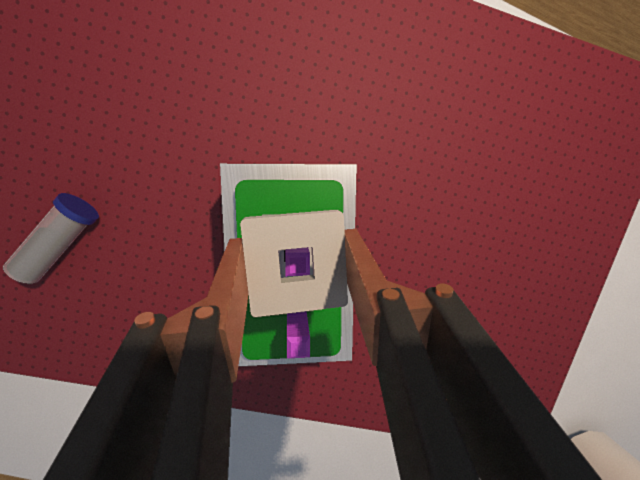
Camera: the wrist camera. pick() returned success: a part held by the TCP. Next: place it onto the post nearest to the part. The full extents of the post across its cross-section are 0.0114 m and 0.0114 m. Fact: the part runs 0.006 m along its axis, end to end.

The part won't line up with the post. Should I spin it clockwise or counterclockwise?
Spin it 4° clockwise.

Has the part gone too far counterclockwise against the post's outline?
Yes

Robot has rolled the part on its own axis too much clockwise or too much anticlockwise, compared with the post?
anticlockwise

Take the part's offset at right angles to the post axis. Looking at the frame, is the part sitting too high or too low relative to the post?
Too high

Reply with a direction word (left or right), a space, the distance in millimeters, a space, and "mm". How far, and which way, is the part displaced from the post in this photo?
left 1.3 mm
